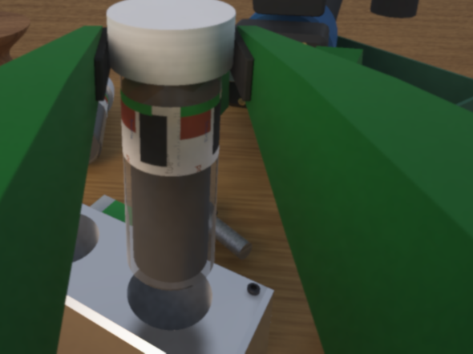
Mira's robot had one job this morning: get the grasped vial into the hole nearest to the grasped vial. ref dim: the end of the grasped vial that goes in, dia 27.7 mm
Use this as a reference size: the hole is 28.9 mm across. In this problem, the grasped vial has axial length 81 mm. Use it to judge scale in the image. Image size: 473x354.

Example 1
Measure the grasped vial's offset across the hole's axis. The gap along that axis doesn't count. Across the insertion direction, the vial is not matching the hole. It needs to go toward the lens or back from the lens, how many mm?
Back from the lens, 3.6 mm.
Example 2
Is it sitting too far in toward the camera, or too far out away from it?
Too far in toward the camera
